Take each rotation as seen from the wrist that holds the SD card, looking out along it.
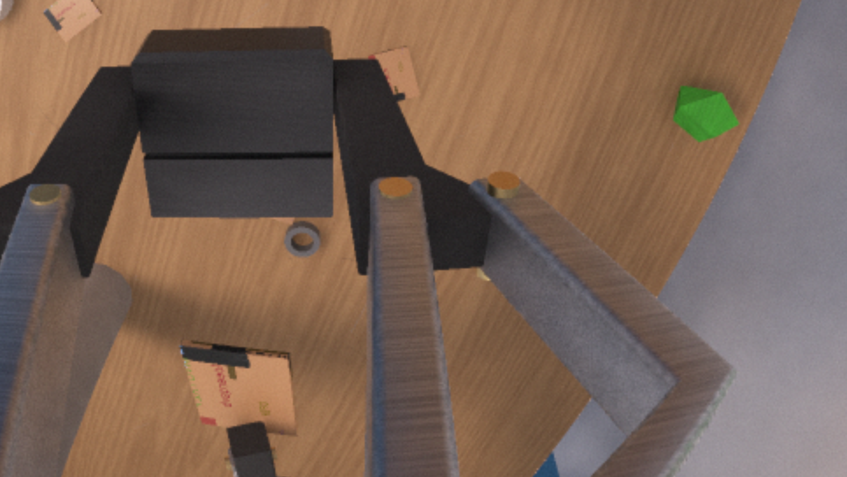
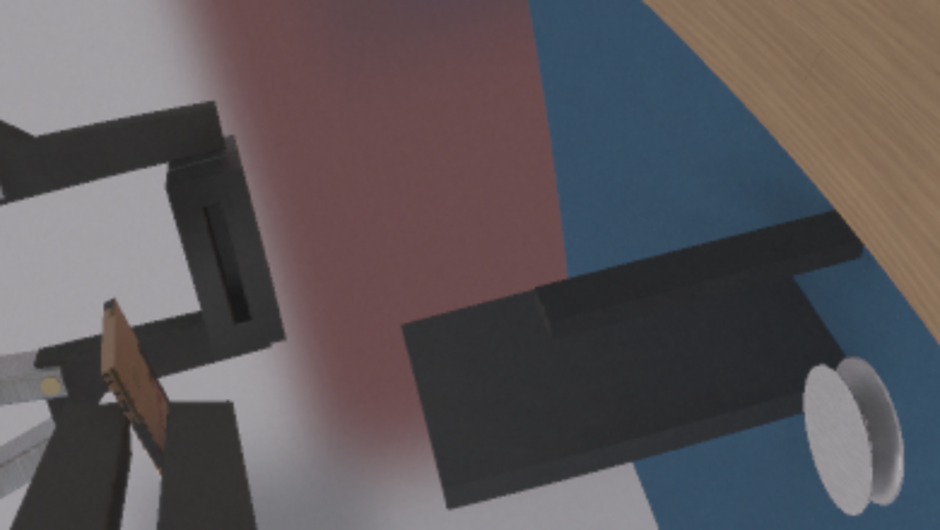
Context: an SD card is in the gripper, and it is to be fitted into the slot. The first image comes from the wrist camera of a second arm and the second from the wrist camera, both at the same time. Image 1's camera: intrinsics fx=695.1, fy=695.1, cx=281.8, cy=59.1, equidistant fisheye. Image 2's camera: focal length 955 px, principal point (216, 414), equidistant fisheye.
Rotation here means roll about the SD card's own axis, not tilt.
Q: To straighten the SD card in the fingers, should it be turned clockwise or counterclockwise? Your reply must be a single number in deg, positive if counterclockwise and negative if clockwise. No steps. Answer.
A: -24
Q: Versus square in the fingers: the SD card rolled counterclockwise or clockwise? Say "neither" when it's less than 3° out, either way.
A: Counterclockwise
